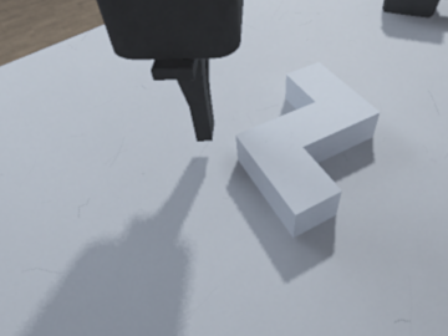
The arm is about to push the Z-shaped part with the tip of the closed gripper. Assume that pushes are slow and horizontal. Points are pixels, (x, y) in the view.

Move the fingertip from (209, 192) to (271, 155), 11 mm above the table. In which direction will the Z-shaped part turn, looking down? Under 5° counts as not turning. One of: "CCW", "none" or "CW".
none
